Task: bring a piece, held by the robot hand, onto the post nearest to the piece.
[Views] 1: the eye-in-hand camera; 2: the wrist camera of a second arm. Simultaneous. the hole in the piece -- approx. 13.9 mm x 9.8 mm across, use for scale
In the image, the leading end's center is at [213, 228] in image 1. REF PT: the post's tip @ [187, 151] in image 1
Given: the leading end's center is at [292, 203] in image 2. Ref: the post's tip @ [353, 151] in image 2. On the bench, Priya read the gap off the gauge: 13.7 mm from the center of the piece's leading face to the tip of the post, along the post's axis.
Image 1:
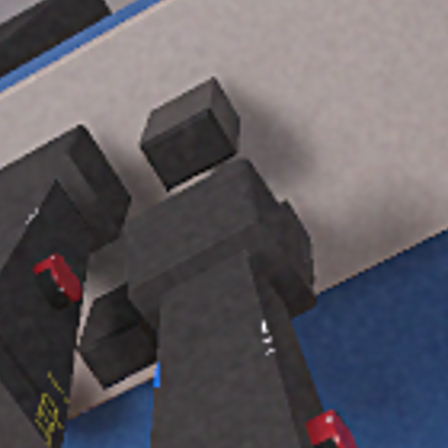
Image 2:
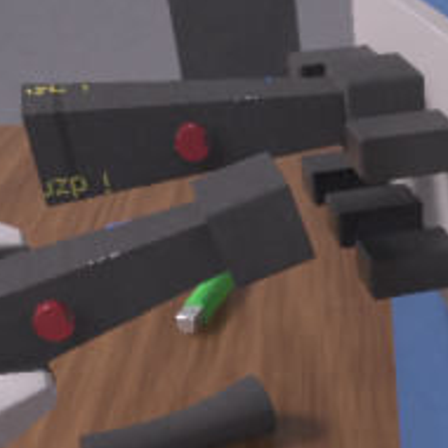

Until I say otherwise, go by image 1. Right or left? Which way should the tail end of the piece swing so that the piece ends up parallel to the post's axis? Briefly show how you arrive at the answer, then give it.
Leading end at [213, 228]
30 mm back along its center line: [233, 360]
If it were straight, that would be at [202, 319]
The difference has a component of 37.9 px right
At about 8.02 px/mm, that's 37.9 / 8.02 = 4.7 mm
Its tail end leans asin(4.7 / 30) = 9° that way, so its leading end points left
=> Left
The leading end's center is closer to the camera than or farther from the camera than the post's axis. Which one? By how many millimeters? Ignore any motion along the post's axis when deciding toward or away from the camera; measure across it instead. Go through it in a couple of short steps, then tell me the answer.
Image 1: leading end at [213, 228], post at [187, 151]
Image 2: leading end at [292, 203], post at [353, 151]
Let g be the gap along the axis, d the offset away from image 1's camera, and s the offset to the right in image 1
s ≈ 5.7 mm
In image 1 it looks 10.4 mm out along the axis: 0.31 g + 0.95 d - 0.05 s = 10.4
In image 2 it looks 13.9 mm out along the axis: 0.98 g + 0.18 d - 0.11 s = 13.9
Solving: g = 13.6 mm, d = 6.8 mm
=> Farther, 6.8 mm
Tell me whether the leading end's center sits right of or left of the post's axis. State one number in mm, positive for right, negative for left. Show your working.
Leading end at [213, 228], post at [187, 151]
Gap along the axis ≈ 13.7 mm
Pushed straight on, it lands at [216, 197]
Its miss has a component of 36.1 px right
Scale that way ≈ 6.31 px/mm
Offset = 36.1 / 6.31 = 5.7 mm
=> 5.7
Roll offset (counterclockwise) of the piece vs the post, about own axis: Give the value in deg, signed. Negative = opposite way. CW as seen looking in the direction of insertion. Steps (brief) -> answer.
Across its leading end, its midline runs from [153, 261] to [274, 195]
Matched to the post, that would run from [152, 260] to [274, 196]
So it's rolled about 1° counterclockwise
=> 1
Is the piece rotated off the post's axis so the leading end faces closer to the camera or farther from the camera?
Closer
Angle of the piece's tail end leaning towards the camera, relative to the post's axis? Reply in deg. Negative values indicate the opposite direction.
-10
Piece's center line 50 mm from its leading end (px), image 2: [58, 296]
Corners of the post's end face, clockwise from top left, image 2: [345, 125], [359, 142], [361, 178], [347, 160]
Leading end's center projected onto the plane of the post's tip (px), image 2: [357, 194]
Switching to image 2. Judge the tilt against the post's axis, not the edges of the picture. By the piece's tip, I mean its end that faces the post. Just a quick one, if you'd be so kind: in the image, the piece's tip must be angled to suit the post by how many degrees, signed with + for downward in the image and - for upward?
+13°
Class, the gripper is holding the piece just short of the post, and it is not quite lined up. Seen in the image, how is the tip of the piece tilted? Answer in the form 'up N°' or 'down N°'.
up 13°
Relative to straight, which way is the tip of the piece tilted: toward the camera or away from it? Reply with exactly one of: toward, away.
toward
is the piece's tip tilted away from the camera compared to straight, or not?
no
